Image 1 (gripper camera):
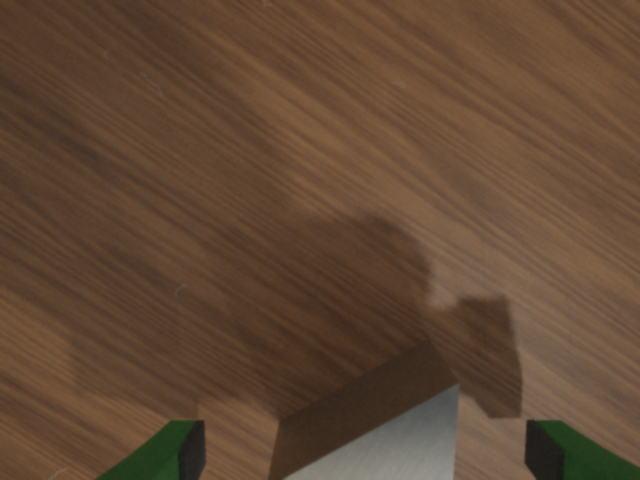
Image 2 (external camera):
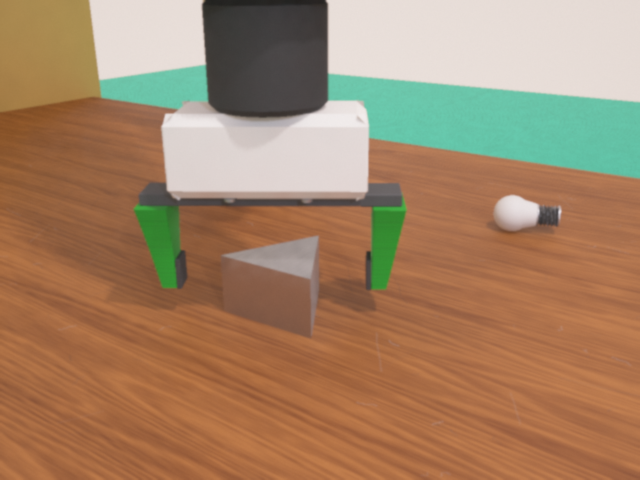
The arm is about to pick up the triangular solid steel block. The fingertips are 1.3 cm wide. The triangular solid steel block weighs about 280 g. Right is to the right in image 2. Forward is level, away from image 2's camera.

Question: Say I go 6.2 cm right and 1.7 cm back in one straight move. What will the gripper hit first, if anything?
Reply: The triangular solid steel block
